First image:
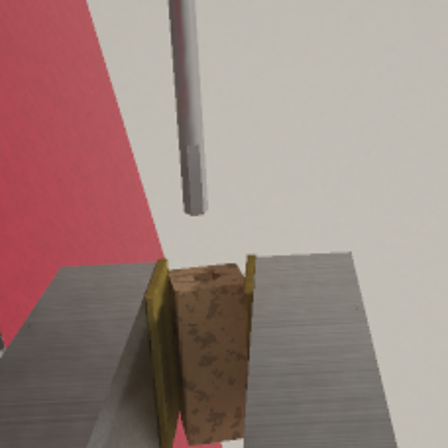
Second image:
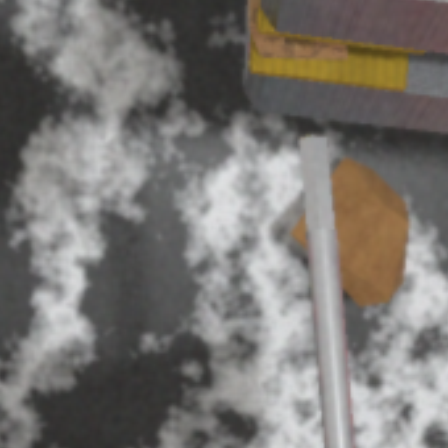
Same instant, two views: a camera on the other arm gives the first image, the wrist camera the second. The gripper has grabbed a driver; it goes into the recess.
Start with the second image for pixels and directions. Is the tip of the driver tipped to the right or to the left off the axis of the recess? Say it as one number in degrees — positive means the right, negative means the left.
-5.4
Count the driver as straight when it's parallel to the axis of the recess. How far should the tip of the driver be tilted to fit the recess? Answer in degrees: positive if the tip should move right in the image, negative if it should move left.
+5.4°
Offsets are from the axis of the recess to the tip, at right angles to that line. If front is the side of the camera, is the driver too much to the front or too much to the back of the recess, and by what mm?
Too much to the back, 0.7 mm.
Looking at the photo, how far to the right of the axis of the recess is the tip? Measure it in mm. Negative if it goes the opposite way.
+1.6
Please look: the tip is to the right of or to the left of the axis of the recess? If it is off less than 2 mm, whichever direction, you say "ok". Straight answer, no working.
ok
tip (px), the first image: [196, 212]
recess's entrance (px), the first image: [206, 276]
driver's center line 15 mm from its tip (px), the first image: [188, 104]
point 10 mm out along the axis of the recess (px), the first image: [201, 208]
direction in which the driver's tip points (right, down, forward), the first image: [0.01, 0.89, 0.45]
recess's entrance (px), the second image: [299, 42]
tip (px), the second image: [313, 138]
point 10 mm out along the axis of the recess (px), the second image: [298, 137]
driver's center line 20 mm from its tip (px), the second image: [329, 325]
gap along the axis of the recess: 9.9 mm
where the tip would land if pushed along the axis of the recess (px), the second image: [314, 45]
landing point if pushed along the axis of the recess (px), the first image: [201, 280]
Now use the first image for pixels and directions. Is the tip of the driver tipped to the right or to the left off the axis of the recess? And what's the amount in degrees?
0.6° left
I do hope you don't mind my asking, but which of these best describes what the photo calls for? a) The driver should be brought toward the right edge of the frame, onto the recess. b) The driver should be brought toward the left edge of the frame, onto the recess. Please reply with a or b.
a
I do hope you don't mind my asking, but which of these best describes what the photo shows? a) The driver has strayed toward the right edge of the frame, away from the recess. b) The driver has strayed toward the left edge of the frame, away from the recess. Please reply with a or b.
b
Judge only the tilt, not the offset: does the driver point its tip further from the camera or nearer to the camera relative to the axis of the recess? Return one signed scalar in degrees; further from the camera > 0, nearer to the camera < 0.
+5.4
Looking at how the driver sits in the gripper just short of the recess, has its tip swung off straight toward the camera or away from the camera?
Its tip has swung 5.4° away from the camera.
